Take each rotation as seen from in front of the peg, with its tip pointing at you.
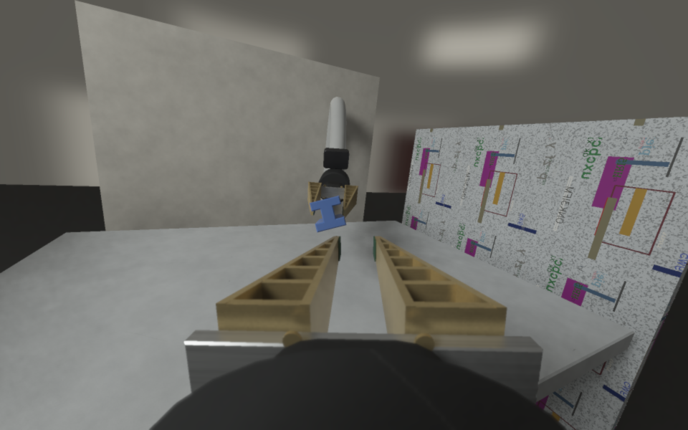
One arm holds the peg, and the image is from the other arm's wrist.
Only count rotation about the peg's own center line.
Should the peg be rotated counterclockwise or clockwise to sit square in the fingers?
Clockwise
